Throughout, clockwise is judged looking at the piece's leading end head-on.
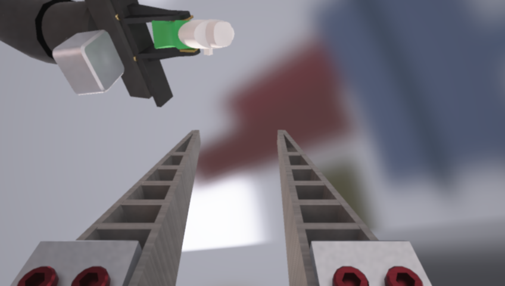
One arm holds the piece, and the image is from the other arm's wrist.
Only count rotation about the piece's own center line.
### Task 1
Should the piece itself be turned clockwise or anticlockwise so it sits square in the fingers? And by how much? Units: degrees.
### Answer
anticlockwise, 20°
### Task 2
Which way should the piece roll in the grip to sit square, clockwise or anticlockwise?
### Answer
anticlockwise
